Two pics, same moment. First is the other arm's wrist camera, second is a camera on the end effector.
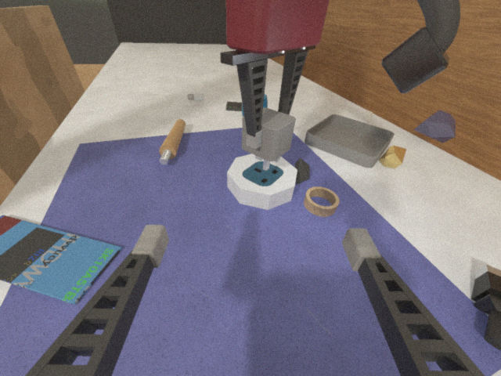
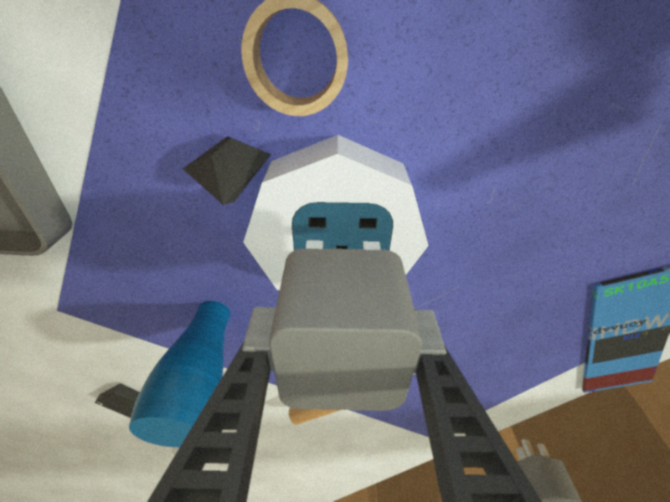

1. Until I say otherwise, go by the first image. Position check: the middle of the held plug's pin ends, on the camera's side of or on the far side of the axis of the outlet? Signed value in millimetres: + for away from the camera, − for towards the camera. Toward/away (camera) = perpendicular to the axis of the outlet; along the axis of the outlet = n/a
0
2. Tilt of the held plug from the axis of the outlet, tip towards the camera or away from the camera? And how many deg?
0 deg
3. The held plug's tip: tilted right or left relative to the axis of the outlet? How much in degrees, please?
0 deg
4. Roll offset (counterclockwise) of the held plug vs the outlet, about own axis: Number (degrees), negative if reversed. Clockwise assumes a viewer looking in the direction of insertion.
0
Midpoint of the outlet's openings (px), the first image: (263, 172)
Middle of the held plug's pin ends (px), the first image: (264, 161)
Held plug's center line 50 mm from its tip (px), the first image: (269, 118)
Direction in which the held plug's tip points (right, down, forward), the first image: [-0.05, 0.76, 0.65]
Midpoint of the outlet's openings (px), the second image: (341, 240)
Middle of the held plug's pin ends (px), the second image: (342, 262)
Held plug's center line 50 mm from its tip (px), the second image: (343, 373)
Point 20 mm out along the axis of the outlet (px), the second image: (342, 269)
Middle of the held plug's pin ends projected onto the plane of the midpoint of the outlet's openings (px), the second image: (341, 240)
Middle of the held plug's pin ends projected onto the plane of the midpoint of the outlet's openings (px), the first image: (263, 172)
